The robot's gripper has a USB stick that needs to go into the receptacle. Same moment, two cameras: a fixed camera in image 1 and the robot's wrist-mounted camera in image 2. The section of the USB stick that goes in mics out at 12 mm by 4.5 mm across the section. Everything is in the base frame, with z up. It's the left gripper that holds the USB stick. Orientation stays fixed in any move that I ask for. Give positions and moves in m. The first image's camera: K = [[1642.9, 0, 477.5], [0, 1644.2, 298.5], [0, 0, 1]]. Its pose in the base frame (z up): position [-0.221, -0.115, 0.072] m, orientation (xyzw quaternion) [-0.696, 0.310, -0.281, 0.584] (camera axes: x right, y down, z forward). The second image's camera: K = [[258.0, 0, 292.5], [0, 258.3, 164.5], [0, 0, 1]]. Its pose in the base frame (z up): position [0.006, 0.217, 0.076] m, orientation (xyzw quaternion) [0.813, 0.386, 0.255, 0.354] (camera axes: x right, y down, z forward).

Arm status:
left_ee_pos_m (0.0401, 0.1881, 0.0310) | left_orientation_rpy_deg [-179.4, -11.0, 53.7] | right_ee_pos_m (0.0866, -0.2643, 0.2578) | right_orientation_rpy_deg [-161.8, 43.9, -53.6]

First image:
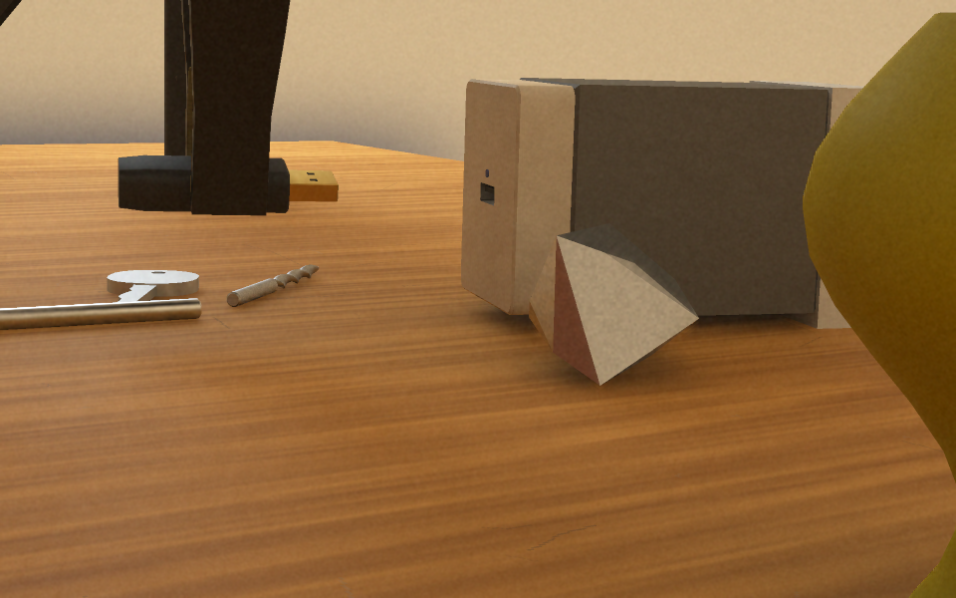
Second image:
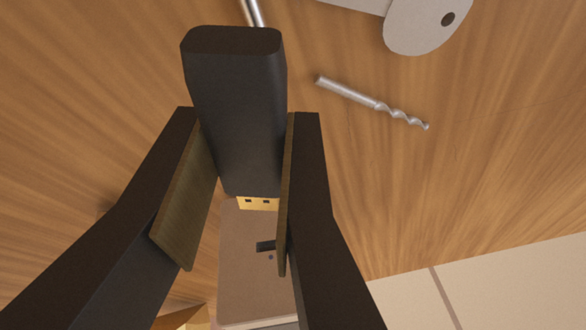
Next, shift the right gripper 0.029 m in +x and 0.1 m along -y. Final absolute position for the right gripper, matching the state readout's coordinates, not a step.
(0.1156, -0.3643, 0.2578)
